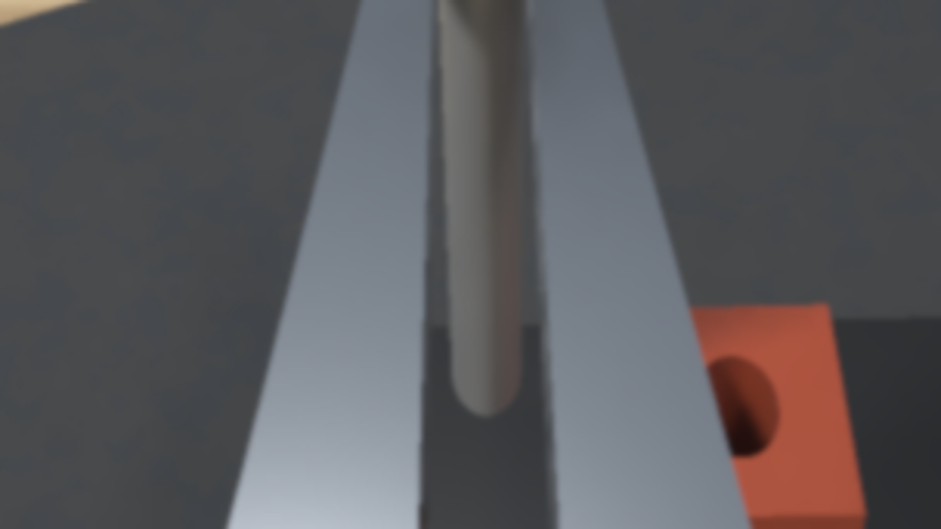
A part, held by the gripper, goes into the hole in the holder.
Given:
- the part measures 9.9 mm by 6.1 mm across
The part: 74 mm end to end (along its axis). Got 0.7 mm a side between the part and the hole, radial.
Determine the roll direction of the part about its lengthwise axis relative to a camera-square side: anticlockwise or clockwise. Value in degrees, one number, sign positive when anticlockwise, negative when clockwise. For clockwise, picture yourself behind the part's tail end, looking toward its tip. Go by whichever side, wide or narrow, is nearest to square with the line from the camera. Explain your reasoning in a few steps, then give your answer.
Across its tip, its midline runs from [458, 375] to [514, 374]
Square to the camera, that would run from [458, 375] to [514, 374]
So it's rolled about 0°
Final answer: 0

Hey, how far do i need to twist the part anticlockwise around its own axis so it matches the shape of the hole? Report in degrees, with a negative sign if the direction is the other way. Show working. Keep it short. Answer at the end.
Across its tip, its midline runs from [458, 375] to [514, 374]
Matched to the hole, that would run from [458, 374] to [514, 374]
So it's rolled about 1° anticlockwise
Final answer: -1

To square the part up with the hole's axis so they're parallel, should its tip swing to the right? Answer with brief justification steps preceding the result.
Tip at [486, 374]
30 mm back along its center line: [483, 125]
If it were straight, that would be at [469, 125]
The difference has a component of 13.7 px to the right
At about 13.01 px/mm, that's 13.7 / 13.01 = 1.1 mm
Its tail end leans asin(1.1 / 30) = 2° that way, so its tip points to the left
Final answer: Yes

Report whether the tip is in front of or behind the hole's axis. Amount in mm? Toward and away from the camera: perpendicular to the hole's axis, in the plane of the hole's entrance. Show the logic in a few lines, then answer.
Tip at [486, 374], hole at [736, 405]
Gap along the axis ≈ 2.2 mm
Pushed straight in, it lands at [487, 390]
Its miss has a component of 10.2 px away from the viewer
Scale that way ≈ 9.03 px/mm
Offset = 10.2 / 9.03 = 1.1 mm
Final answer: 1.1 mm behind
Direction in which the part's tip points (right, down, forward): [0.01, 0.75, 0.67]
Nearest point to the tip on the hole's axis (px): [738, 390]
